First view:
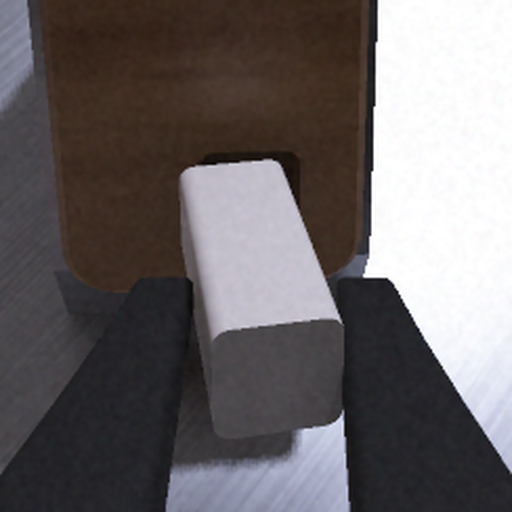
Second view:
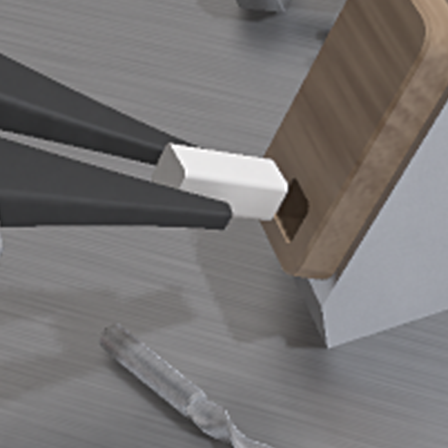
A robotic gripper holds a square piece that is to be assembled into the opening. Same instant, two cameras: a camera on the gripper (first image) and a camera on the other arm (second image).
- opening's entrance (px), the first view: [250, 199]
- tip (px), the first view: [232, 208]
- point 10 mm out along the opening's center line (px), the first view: [256, 251]
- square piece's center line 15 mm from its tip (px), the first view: [255, 296]
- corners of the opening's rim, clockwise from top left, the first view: [198, 157], [301, 152], [300, 239], [201, 245]
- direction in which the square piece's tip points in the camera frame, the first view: [-0.19, -0.35, 0.92]
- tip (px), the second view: [269, 190]
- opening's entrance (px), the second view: [291, 210]
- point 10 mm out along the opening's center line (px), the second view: [253, 202]
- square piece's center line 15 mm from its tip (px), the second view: [212, 182]
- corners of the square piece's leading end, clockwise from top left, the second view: [270, 157], [289, 187], [269, 223], [250, 193]
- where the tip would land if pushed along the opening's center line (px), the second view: [293, 195]
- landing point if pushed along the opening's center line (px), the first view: [229, 179]

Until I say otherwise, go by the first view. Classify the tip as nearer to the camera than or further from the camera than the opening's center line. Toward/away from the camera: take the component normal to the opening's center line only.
nearer

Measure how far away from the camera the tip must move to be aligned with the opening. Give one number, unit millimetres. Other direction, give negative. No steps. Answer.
3

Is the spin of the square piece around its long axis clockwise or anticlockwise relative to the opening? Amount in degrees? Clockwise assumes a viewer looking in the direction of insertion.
0°

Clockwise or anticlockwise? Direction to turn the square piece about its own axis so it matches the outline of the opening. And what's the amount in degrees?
0°

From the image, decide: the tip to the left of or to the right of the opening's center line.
left

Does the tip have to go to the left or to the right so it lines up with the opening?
right

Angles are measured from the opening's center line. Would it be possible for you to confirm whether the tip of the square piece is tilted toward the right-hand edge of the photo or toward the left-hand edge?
It is tilted toward the left-hand edge.

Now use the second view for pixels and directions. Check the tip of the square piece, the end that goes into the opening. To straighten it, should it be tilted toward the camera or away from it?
Toward the camera

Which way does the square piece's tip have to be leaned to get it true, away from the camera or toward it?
Toward
